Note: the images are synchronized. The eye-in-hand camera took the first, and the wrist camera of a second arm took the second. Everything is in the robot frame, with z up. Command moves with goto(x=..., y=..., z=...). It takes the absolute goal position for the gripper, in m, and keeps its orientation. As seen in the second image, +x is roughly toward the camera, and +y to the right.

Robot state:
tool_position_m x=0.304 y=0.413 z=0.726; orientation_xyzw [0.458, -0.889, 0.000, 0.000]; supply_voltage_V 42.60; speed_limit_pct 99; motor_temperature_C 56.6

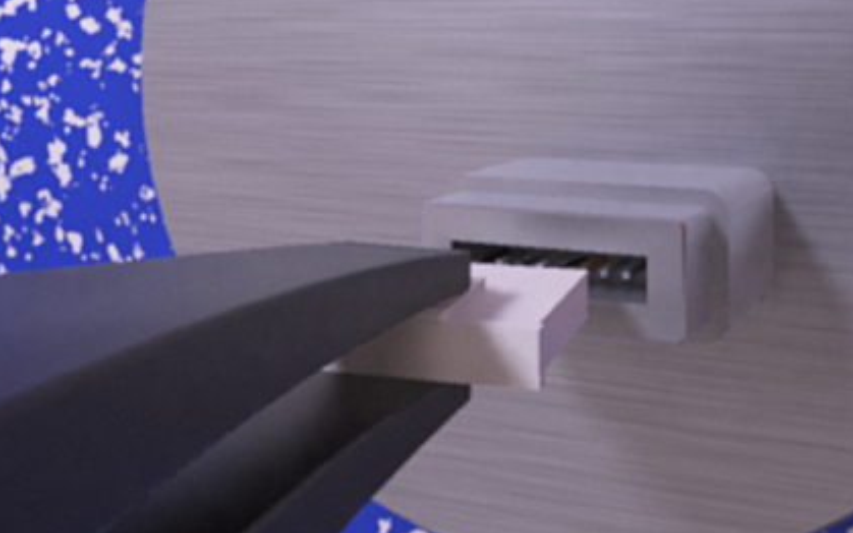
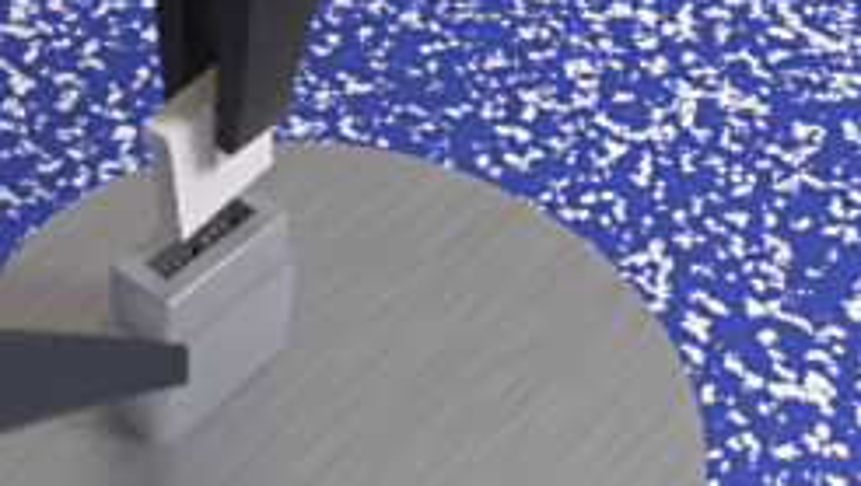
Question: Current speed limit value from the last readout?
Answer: 99%
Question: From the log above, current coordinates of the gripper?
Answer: x=0.304 y=0.413 z=0.726
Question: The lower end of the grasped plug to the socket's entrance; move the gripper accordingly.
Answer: goto(x=0.309, y=0.411, z=0.720)
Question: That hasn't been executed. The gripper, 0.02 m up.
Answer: goto(x=0.304, y=0.413, z=0.746)
